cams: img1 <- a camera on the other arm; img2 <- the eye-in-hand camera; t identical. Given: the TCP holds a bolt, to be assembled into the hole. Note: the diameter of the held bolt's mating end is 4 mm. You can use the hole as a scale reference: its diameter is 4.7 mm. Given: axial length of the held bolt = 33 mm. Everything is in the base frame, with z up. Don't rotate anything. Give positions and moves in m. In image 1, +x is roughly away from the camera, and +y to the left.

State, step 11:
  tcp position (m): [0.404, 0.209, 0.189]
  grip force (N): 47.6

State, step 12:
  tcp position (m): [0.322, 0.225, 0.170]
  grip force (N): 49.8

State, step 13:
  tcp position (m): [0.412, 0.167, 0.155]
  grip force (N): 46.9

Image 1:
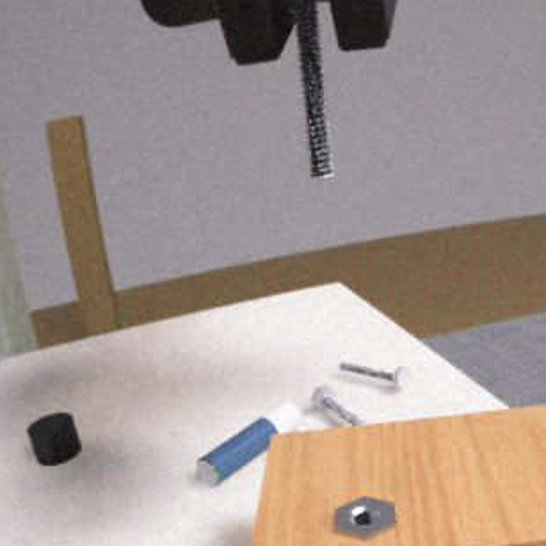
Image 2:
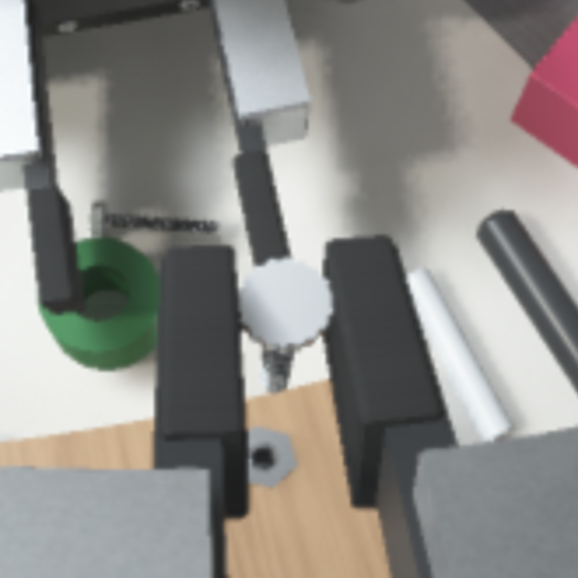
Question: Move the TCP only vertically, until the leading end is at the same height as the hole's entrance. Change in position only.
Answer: [0.000, 0.000, -0.063]
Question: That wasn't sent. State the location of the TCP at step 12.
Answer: [0.322, 0.225, 0.170]
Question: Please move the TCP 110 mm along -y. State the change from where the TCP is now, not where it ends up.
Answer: [0.000, -0.110, 0.000]
